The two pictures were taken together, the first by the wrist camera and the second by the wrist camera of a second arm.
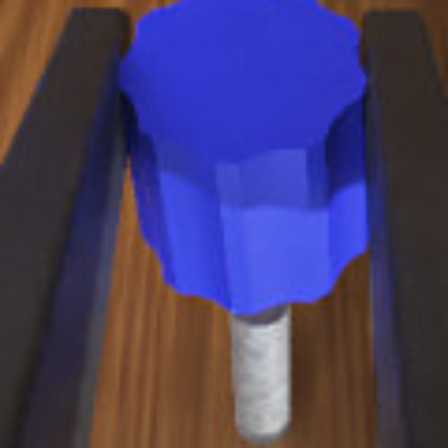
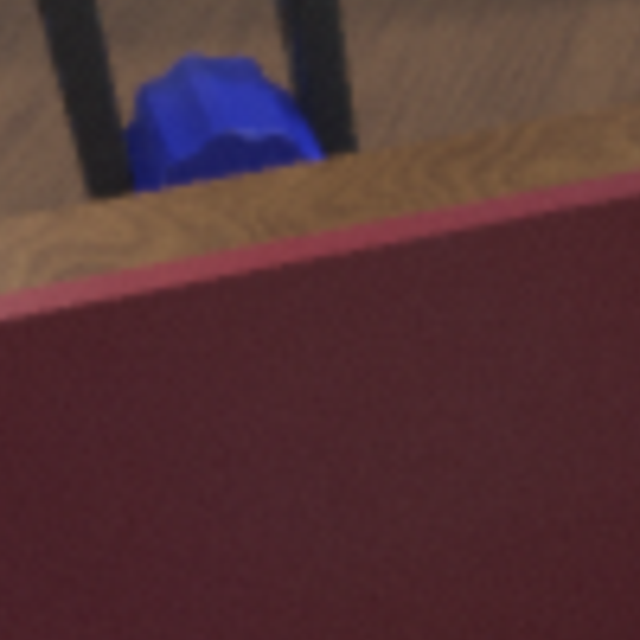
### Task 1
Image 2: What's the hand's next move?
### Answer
Swing the held dial's back end 2.1° to the right, pivoting on its leading end. Move the held dial 1.4 mm away from the viewer. Then guide it straight on.
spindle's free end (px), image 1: (259, 303)
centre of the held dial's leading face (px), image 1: (255, 223)
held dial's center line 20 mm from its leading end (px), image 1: (242, 73)
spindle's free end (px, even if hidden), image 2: (268, 285)
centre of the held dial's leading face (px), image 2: (244, 211)
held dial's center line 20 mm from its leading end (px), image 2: (212, 135)
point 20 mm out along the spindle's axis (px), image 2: (239, 202)
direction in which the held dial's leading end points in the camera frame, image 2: [0.38, 0.47, -0.80]
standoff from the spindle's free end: 14.9 mm
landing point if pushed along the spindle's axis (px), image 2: (266, 273)
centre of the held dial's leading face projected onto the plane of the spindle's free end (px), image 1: (258, 315)
